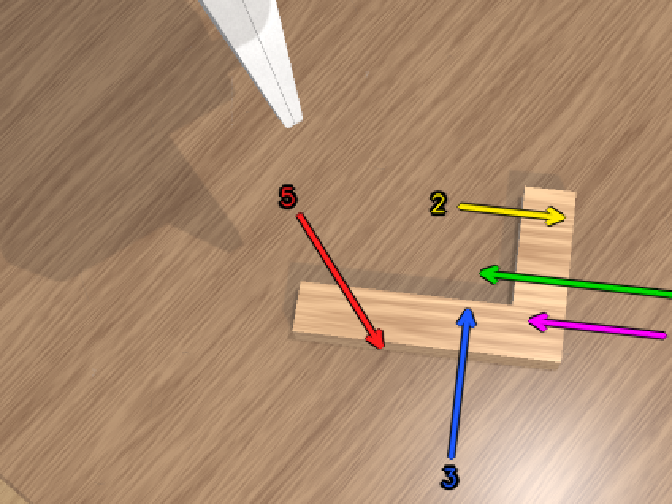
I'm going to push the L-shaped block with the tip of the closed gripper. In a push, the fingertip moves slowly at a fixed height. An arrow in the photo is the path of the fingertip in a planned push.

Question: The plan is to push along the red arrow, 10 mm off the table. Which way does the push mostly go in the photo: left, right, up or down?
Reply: down

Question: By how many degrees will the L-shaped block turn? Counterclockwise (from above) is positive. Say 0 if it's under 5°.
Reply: 21
